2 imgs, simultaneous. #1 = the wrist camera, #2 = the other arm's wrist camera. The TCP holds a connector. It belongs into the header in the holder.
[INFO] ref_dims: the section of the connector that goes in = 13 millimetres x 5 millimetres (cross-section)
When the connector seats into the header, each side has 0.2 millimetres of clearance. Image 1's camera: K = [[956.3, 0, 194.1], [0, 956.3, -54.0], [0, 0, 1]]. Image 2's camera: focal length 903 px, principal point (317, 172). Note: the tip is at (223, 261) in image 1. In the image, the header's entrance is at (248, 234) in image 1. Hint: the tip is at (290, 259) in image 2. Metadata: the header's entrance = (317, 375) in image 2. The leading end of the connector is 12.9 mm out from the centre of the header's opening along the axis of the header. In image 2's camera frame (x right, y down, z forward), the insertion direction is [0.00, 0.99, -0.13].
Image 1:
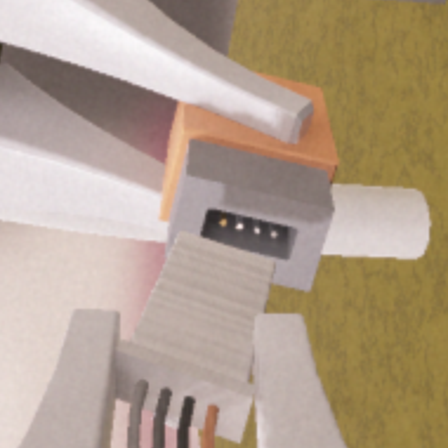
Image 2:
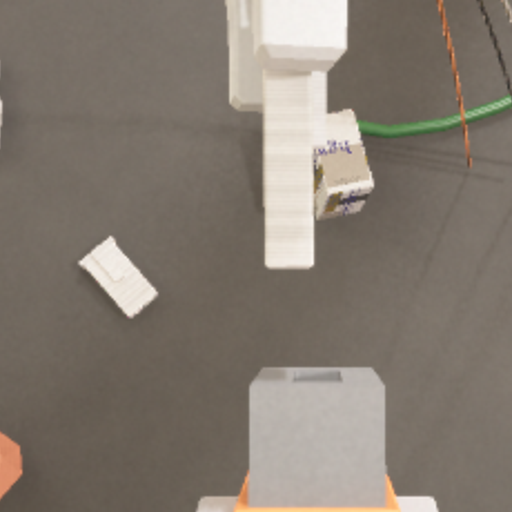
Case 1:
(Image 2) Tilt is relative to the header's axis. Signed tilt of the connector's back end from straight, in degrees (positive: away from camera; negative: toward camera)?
-10.0°

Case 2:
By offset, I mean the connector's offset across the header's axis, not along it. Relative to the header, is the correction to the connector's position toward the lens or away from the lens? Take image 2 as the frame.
Away from the lens

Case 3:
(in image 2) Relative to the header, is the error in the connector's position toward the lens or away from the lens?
Toward the lens

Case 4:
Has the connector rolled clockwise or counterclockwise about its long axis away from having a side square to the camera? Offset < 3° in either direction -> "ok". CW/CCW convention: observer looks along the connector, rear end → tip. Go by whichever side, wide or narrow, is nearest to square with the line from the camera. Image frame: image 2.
ok

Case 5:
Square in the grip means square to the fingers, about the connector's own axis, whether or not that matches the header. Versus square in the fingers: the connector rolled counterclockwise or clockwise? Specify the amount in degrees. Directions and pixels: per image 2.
Clockwise, 12.2°

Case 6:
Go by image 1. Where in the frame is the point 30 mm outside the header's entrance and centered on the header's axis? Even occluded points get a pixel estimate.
(253, 379)

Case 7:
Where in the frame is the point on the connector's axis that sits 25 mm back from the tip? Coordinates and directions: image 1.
(181, 385)

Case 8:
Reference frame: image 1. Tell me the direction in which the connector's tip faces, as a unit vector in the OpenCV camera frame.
[0.20, -0.20, 0.96]

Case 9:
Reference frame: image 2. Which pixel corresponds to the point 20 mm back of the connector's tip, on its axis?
(289, 75)

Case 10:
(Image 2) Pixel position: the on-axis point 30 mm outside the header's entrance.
(317, 112)

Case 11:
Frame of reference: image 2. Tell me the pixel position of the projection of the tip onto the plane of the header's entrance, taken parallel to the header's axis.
(290, 379)

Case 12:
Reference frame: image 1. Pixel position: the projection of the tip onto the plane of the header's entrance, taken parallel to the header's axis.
(224, 209)

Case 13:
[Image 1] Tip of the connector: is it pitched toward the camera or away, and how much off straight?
Away, 3.0°
